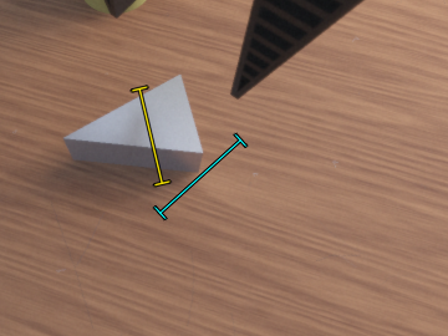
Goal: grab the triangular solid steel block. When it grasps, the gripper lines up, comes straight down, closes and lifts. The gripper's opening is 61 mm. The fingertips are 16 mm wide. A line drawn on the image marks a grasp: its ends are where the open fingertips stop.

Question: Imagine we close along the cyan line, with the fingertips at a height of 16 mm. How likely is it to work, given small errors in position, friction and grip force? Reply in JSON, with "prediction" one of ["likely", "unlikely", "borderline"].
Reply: {"prediction": "unlikely"}
